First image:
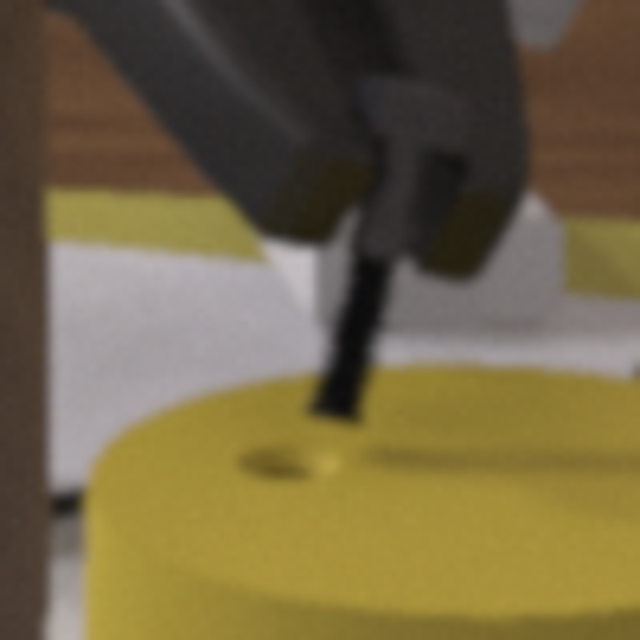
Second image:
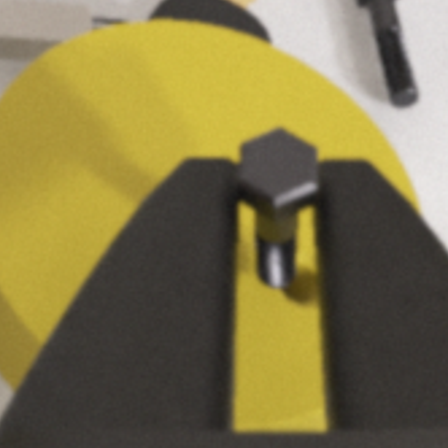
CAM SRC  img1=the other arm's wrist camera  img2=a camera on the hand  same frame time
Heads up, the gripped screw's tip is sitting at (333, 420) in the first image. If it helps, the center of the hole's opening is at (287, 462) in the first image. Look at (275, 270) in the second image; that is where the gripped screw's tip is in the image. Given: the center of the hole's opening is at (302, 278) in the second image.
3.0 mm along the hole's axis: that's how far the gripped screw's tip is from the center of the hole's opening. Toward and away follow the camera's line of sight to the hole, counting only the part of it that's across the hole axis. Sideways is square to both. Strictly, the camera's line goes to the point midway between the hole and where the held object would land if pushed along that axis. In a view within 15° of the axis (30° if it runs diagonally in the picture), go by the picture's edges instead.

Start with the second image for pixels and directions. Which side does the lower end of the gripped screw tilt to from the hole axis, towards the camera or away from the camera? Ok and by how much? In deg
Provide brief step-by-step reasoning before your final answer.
Lower end at (275, 270)
30 mm back along its center line: (277, 170)
If it were straight, that would be at (350, 151)
The difference has a component of 47.4 px towards the camera
At about 6.37 px/mm, that's 47.4 / 6.37 = 7.4 mm
Its upper end leans asin(7.4 / 30) = 14° that way, so its lower end points away from the camera
So: Away, 14°
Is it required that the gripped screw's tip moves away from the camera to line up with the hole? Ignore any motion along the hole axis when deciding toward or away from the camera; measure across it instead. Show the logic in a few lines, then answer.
The second image: lower end at (275, 270), hole at (302, 278)
The first image: lower end at (333, 420), hole at (287, 462)
Let g be the gap along the axis, d the offset away from the second image's camera, and s the offset to the right in the second image
s ≈ -3.8 mm
In the second image it looks -1.1 mm out along the axis: 0.57 g + 0.82 d + 0.02 s = -1.1
In the first image it looks 3.9 mm out along the axis: 0.95 g - 0.32 d + 0.02 s = 3.9
Solving: g = 3.1 mm, d = -3.4 mm
So: Yes
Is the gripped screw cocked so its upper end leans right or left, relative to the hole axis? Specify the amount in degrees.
Left, 11°
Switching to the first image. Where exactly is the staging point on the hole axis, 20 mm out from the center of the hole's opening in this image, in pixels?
(296, 250)
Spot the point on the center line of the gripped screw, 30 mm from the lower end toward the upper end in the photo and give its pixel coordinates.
(414, 105)
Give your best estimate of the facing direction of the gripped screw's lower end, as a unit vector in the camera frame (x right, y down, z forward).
[-0.23, 0.96, -0.13]
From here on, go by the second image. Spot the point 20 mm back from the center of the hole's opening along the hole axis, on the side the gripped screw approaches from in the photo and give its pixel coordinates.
(350, 206)
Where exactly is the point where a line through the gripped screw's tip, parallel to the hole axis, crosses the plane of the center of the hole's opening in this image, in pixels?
(269, 280)
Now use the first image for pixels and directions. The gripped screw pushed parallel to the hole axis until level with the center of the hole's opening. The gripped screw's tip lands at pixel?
(332, 452)
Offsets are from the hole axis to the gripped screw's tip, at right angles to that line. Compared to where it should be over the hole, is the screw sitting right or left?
right
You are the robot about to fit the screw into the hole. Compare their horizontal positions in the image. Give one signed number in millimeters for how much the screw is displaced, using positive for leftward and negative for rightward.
-4.0 mm
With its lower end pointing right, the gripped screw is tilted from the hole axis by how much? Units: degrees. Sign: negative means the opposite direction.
-12
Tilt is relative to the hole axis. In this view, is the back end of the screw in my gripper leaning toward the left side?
No
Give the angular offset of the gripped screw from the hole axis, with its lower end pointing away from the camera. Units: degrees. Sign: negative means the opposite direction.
-14
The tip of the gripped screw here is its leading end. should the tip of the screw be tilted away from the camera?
yes
